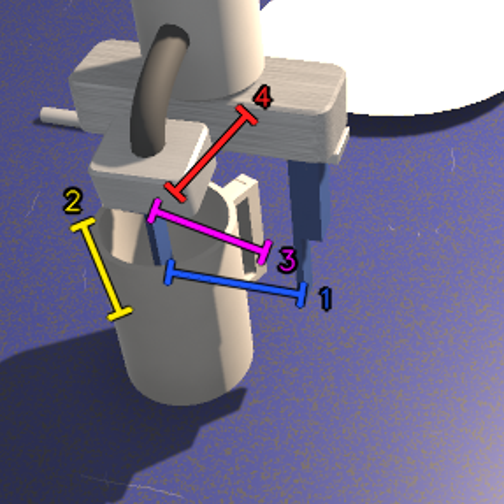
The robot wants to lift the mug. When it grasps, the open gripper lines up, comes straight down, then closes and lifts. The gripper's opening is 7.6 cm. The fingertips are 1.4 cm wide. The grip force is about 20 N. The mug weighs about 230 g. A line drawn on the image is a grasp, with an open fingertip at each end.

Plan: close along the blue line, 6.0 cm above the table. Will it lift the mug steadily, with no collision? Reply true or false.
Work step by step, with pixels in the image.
Open fingertips: (169, 272) and (301, 294)
Way in: clear.
The fingers overlap it by 4.4 cm from their tips.
Width at the pads: 0.5 cm
Once gripped, the pads press on it head-on.
Weight: about 230 g
Center of mass: (187, 292), 3.2 cm horizontally from the middle of where it's gripped
The pads can hold that.
Answer: true
